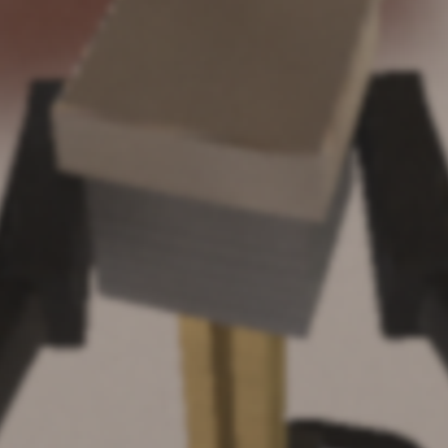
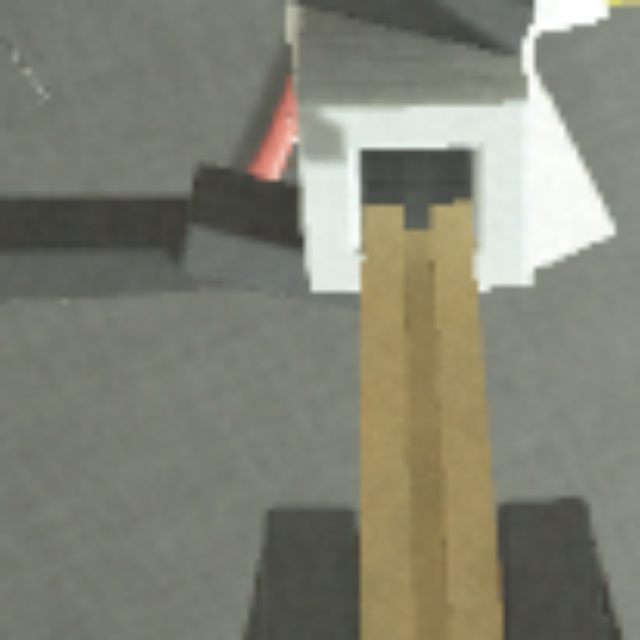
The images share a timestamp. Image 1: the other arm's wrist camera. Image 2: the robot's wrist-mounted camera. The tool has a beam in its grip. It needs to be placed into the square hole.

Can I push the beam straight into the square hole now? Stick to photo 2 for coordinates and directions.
Yes. It's lined up and straight, so slide it straight in.
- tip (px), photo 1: (233, 291)
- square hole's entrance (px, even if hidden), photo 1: (230, 245)
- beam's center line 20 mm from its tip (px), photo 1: (236, 387)
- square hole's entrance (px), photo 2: (415, 200)
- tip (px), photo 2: (418, 248)
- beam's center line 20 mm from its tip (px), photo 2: (422, 382)
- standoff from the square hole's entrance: 8 mm
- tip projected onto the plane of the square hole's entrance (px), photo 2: (416, 199)
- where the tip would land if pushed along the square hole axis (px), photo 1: (231, 245)
